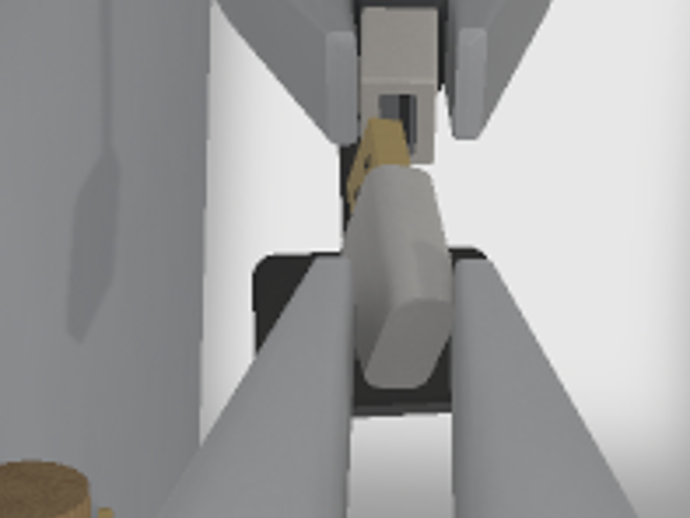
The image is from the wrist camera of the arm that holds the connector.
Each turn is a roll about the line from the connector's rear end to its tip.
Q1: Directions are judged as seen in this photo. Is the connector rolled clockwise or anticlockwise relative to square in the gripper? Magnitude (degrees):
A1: Clockwise, 16°

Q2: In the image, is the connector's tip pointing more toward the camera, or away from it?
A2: Away
